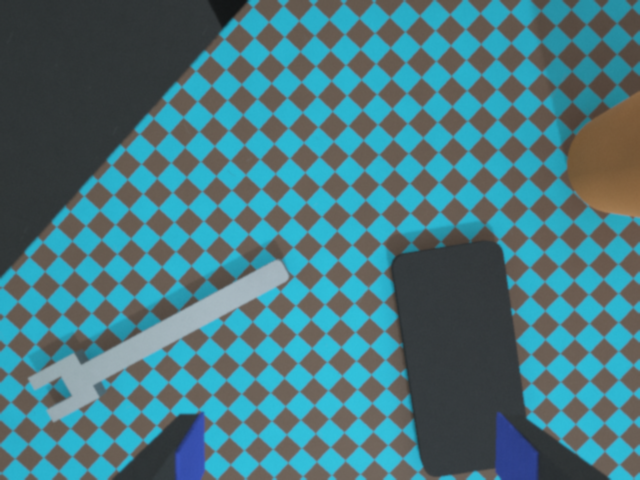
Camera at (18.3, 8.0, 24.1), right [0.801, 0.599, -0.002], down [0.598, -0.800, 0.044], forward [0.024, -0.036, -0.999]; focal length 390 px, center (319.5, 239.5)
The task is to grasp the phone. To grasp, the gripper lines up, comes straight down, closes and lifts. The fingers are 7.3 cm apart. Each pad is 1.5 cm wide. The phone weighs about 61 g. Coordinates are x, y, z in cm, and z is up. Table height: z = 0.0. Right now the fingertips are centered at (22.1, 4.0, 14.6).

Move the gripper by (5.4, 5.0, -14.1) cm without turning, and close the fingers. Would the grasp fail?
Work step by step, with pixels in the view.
Open fingertips: (393, 300) and (513, 301)
Their height above the table: 0.5 cm
Way in: clear.
The fingers overlap it by 0.3 cm from their tips.
Width at the pads: 6.9 cm
Once gripped, the pads press on it about 10° from head-on.
Weight: about 61 g
Center of mass: (460, 358), 3.6 cm horizontally from the middle of where it's gripped
The pads can hold that.
Answer: No.
